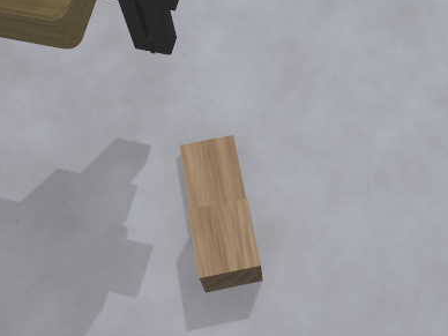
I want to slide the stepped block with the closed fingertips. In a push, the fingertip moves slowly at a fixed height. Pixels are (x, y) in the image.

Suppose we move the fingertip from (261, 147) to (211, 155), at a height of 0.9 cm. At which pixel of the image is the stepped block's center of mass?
(222, 226)

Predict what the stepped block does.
It slides, and turns counterclockwise by about 25° (seen from above).
